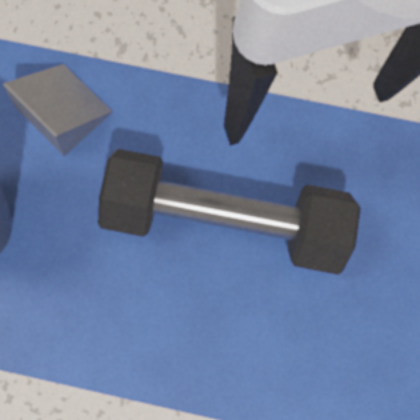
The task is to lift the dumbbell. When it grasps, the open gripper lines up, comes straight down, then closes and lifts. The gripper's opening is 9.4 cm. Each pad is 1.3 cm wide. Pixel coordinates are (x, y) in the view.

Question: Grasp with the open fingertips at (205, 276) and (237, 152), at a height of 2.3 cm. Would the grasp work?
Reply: Yes
